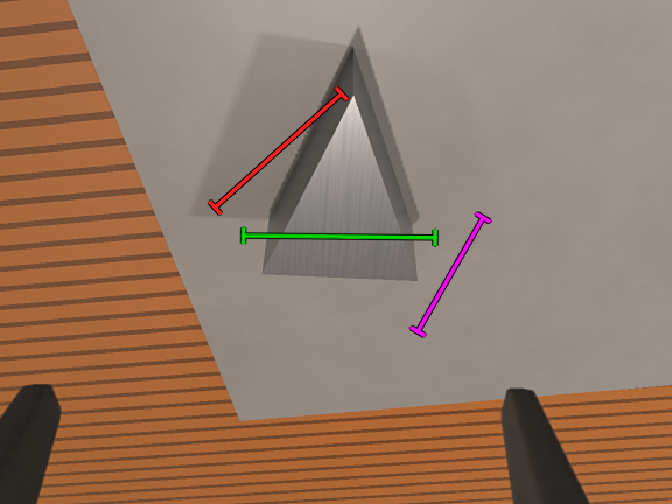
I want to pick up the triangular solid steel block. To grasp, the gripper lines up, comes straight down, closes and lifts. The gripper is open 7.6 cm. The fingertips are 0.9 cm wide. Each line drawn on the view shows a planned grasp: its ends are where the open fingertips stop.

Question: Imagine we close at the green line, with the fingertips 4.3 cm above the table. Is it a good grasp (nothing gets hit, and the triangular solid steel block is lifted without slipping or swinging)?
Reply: No.
